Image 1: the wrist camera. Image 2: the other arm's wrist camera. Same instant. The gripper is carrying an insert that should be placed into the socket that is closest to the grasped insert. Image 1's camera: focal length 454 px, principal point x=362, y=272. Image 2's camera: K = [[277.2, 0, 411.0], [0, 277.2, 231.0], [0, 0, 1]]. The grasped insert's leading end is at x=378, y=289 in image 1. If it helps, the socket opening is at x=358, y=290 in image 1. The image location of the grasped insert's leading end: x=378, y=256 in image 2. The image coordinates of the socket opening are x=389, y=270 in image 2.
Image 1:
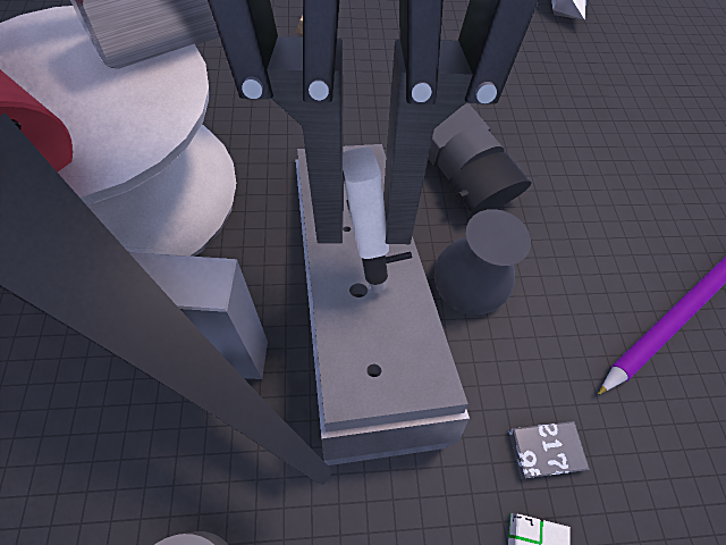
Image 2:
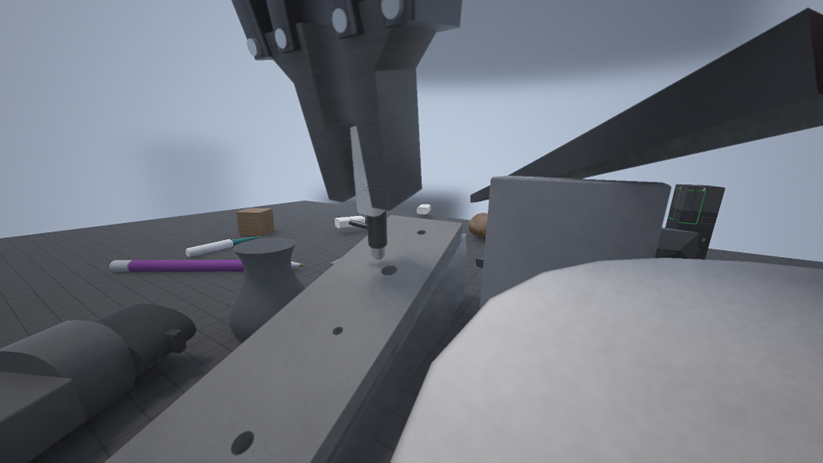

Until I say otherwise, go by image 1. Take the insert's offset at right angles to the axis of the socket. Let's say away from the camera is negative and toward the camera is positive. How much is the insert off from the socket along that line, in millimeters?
+2 mm
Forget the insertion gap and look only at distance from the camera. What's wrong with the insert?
Too close to the camera.
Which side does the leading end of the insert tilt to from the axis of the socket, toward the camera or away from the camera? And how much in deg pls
Away, 1°
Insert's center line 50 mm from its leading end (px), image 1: x=362, y=180
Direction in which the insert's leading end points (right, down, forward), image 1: [0.12, 0.67, 0.74]
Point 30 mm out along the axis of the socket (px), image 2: x=378, y=206
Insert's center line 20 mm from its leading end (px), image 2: x=376, y=217
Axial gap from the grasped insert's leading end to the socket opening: 4 mm
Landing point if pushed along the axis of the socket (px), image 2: x=379, y=263
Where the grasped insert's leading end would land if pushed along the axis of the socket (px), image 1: x=377, y=295
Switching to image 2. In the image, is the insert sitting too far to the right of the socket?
No
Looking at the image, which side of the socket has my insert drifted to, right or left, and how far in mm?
Left, 4 mm
